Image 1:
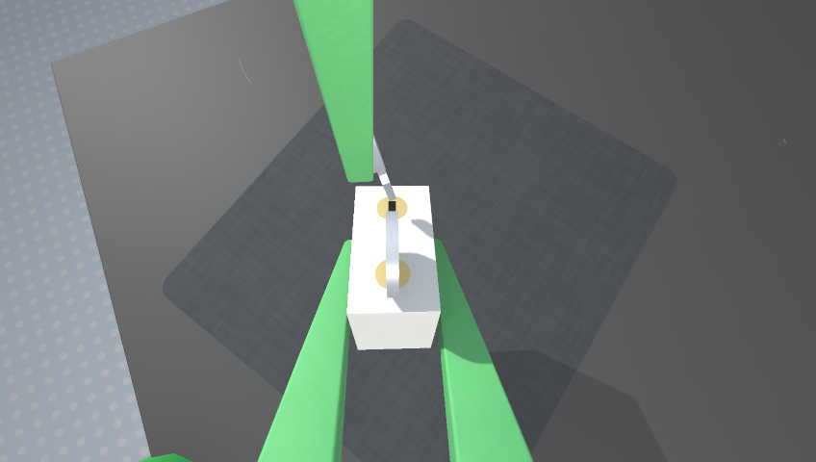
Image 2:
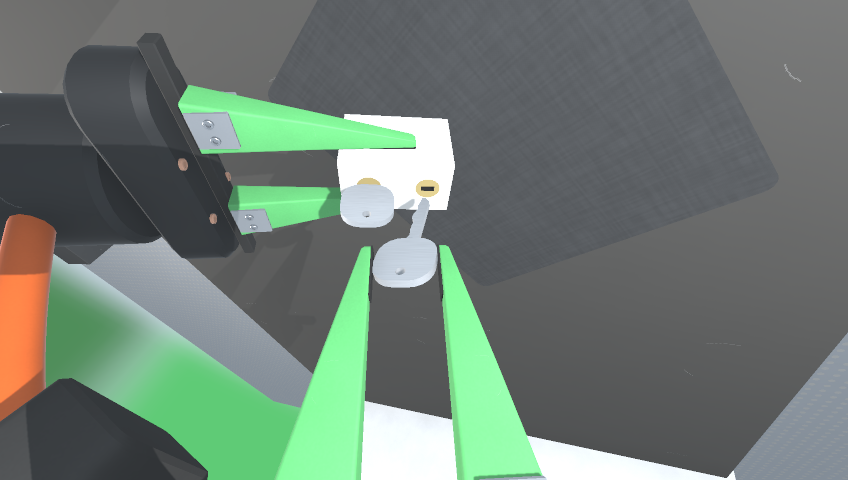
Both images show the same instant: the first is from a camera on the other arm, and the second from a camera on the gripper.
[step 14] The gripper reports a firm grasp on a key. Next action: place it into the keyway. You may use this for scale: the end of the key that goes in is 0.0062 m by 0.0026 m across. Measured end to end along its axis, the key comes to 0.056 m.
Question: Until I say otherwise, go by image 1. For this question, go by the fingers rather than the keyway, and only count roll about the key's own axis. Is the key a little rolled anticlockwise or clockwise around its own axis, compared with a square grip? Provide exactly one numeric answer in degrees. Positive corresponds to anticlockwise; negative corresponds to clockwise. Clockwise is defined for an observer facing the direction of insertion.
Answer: 11
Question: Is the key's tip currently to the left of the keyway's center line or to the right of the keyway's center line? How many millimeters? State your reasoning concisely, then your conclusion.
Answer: Tip at [392, 198], keyway at [392, 207]
Gap along the axis ≈ 8.1 mm
Pushed straight in, it lands at [392, 211]
Its miss has a component of 0.4 px to the right
Scale that way ≈ 2.56 px/mm
Offset = 0.4 / 2.56 = 0.2 mm
So: 0.2 mm right
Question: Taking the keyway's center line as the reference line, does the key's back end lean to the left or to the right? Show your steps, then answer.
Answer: Tip at [392, 198]
20 mm back along its center line: [380, 169]
If it were straight, that would be at [391, 157]
The difference has a component of 11.1 px to the left
At about 3.14 px/mm, that's 11.1 / 3.14 = 3.5 mm
Its back end leans asin(3.5 / 20) = 10° that way, so its tip points to the right
So: Left
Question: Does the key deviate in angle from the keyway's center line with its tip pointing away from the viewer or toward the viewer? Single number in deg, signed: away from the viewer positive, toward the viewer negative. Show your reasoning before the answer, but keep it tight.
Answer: Tip at [392, 198]
20 mm back along its center line: [380, 169]
If it were straight, that would be at [391, 157]
The difference has a component of 10.2 px toward the viewer
At about 2.2 px/mm, that's 10.2 / 2.2 = 4.6 mm
Its back end leans asin(4.6 / 20) = 13° that way, so its tip points away from the viewer
So: 13
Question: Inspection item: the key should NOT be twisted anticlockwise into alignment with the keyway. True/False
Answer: True
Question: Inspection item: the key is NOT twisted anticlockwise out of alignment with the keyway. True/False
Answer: False
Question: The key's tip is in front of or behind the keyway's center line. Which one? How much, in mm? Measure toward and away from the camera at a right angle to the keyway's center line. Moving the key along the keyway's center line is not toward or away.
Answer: 2.0 mm in front
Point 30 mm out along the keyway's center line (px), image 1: [391, 148]
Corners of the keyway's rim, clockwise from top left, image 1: [388, 201], [395, 201], [396, 214], [388, 214]
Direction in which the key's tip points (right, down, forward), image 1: [0.14, 0.36, 0.92]
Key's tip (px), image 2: [424, 200]
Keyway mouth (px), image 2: [427, 188]
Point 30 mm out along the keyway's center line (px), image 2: [431, 234]
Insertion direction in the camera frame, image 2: [-0.05, -0.78, 0.63]
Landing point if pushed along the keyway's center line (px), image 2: [423, 188]
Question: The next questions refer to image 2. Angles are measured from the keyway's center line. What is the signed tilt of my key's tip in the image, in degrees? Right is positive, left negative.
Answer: 12°
